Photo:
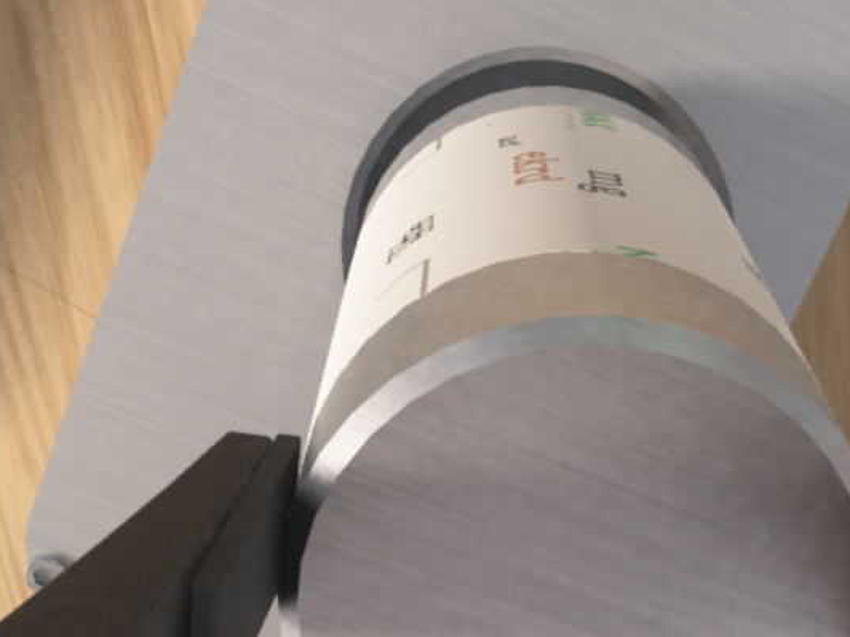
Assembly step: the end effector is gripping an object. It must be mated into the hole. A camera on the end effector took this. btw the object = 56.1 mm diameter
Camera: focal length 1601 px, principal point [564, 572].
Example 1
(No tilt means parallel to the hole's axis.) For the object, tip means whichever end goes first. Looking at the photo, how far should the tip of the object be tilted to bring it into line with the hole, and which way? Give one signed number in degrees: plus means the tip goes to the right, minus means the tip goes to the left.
-2°

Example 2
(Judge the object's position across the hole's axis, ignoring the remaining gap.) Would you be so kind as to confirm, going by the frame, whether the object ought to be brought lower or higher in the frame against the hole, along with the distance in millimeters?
Higher, 1 mm

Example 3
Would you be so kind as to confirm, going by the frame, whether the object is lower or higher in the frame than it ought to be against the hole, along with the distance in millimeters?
Lower, 1 mm

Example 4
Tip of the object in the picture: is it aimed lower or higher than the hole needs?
higher
